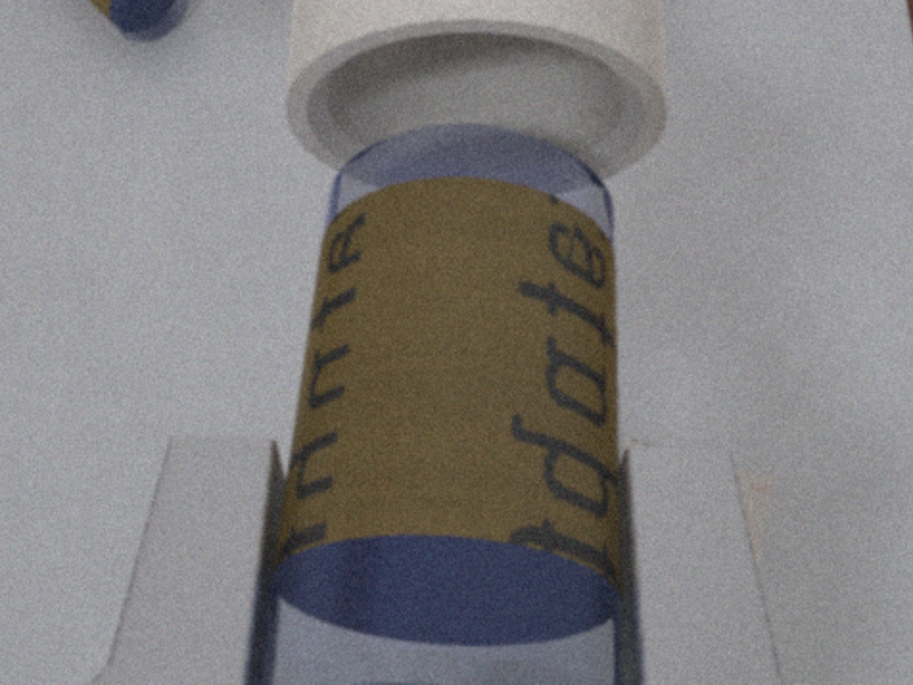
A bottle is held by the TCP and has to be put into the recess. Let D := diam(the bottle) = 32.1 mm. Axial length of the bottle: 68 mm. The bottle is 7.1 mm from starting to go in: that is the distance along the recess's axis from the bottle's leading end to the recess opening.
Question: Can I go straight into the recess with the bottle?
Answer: No. Swing the bottle's tail end 2.1° right and 11.1° farther from the camera, pivoting on its leading end. Shift the bottle 5.6 mm closer to the camera. Then slide it straight in.
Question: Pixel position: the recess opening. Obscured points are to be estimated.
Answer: (475, 123)
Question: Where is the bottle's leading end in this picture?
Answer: (471, 202)
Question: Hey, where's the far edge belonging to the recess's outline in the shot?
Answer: (474, 187)
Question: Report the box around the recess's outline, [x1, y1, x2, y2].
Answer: [325, 43, 627, 187]
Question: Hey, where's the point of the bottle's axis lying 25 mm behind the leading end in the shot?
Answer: (458, 402)
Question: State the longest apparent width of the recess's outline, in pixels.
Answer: 302
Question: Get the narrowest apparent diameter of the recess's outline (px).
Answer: 143
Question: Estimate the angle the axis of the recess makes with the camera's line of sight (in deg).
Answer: 62.0
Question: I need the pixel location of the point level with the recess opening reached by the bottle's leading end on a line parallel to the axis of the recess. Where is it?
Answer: (472, 146)
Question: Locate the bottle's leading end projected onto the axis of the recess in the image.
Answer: (474, 180)
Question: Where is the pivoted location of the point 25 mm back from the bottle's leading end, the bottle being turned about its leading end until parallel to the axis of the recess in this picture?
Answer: (467, 419)
